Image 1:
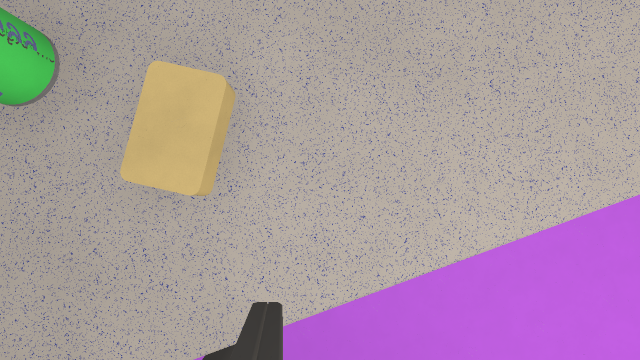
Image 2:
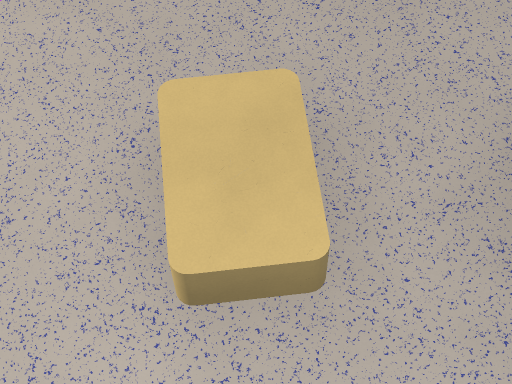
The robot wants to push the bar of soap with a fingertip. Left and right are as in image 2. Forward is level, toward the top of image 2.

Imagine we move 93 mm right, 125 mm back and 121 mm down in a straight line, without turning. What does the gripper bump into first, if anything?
Nothing
